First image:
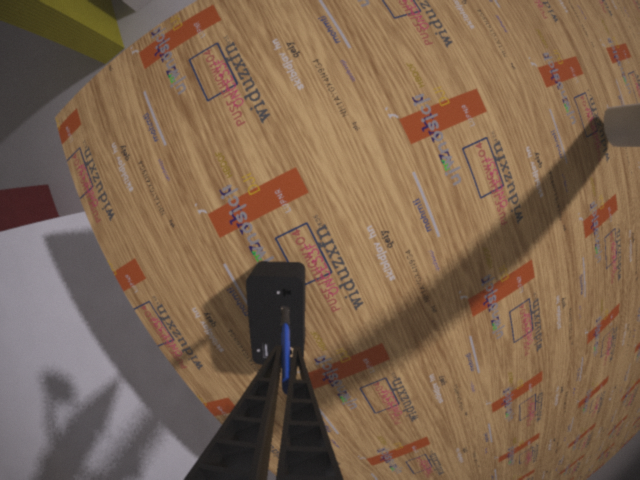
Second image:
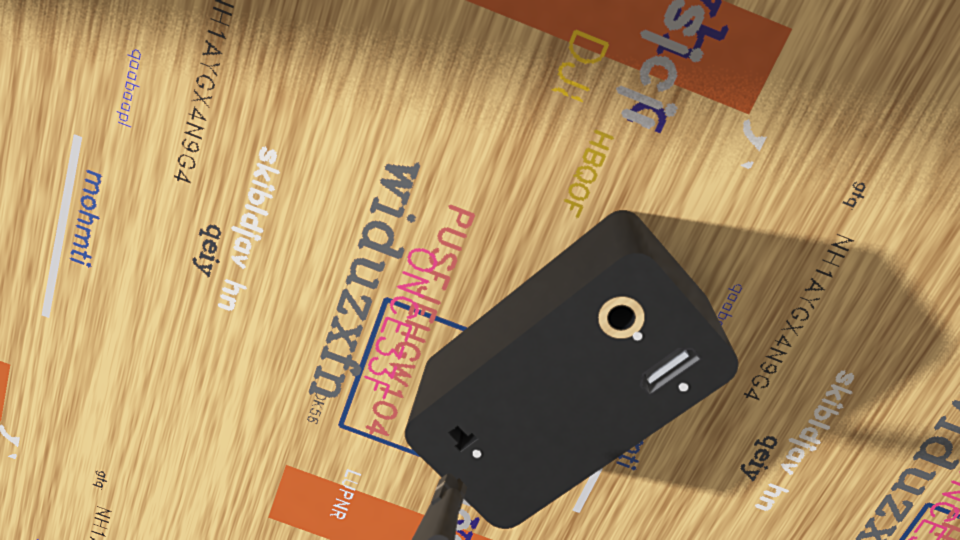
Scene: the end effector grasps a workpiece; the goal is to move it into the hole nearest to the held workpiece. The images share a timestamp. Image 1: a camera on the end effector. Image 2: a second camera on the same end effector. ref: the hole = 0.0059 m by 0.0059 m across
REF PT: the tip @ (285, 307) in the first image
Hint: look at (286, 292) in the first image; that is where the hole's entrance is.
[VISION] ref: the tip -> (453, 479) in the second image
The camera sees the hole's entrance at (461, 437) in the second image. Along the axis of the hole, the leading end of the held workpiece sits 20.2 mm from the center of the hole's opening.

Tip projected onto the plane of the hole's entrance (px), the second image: (462, 430)
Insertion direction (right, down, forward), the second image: [0.08, -0.36, 0.93]
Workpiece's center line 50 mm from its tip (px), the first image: (285, 353)
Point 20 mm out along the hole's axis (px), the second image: (451, 485)
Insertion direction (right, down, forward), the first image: [0.00, -0.19, 0.98]
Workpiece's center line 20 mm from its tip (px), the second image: (435, 530)
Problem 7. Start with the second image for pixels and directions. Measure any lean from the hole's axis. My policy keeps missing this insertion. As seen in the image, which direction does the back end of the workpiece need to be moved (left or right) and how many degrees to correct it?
Right, 4 degrees
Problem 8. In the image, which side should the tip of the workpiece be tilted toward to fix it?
Left
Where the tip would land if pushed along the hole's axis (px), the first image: (288, 294)
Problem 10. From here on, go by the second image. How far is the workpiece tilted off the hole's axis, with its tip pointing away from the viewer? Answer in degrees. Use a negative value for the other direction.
+5
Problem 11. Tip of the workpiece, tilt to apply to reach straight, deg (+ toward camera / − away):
5°
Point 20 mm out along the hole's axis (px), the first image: (283, 305)
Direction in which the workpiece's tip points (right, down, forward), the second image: [0.14, -0.27, 0.95]
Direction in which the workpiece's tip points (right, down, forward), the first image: [-0.11, -0.21, 0.97]
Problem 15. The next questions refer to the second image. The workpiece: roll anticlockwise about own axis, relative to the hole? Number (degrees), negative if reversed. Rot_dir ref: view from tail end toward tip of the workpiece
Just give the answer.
0
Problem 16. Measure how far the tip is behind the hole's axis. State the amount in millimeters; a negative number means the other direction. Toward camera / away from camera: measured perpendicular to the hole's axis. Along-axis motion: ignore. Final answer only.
-2.0
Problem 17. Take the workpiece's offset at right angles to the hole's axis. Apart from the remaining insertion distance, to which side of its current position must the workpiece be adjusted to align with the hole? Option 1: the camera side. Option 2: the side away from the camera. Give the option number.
2
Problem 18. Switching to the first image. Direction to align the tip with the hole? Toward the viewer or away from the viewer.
Toward
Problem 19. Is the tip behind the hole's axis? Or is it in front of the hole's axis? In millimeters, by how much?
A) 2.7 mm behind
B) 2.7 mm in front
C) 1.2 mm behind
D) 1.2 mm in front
C
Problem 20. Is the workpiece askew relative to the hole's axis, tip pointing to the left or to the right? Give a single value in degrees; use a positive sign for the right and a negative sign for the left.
-6
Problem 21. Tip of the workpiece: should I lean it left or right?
Right.
